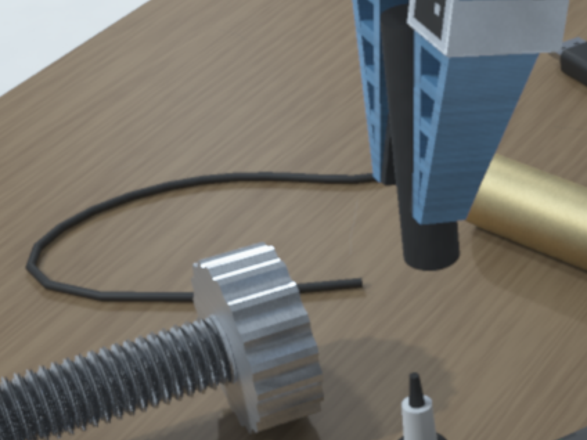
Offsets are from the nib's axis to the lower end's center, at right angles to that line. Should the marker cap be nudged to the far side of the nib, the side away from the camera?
No
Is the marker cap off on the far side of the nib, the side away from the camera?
Yes
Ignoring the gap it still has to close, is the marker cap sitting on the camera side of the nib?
No
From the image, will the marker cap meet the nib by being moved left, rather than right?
Yes
